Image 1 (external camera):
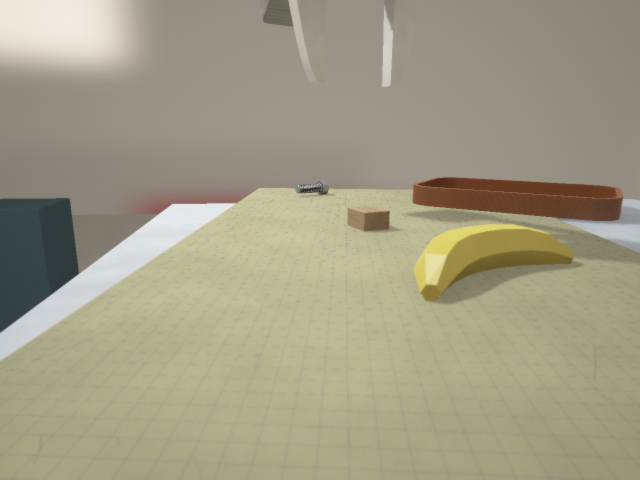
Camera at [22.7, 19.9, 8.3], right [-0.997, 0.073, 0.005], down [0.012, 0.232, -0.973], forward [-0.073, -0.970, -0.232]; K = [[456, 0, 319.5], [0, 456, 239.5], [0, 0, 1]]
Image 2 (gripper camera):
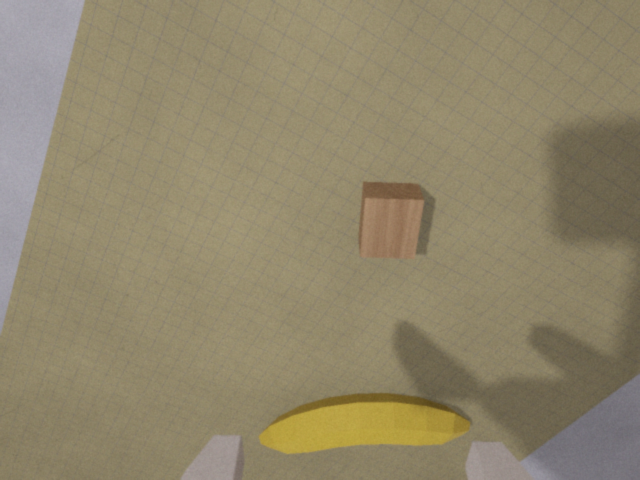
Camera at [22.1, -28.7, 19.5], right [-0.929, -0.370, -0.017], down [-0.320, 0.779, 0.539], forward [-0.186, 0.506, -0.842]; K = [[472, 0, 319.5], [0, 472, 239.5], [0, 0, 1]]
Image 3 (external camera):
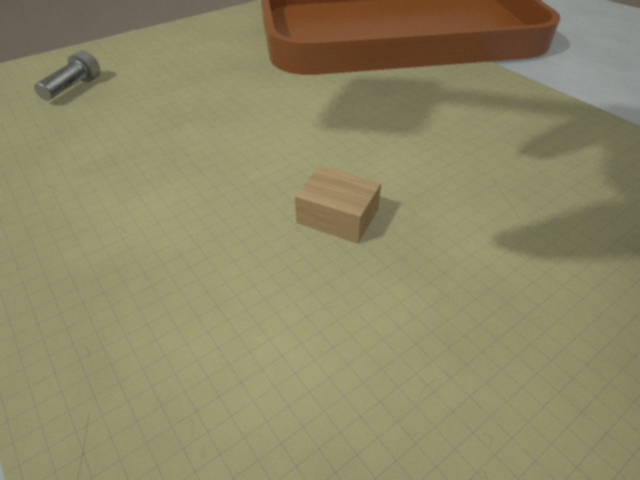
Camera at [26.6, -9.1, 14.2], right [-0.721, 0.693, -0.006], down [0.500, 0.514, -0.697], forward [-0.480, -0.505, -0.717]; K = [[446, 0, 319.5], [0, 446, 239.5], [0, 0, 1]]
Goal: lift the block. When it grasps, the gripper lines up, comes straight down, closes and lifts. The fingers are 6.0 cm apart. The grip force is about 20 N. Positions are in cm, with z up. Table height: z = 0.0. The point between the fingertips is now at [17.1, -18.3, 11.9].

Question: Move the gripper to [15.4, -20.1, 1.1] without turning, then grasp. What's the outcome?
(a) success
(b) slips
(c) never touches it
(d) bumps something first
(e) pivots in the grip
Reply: a

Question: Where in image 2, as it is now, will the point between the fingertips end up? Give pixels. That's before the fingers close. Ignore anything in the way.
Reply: [395, 216]

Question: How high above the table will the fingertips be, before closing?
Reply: 1.1 cm
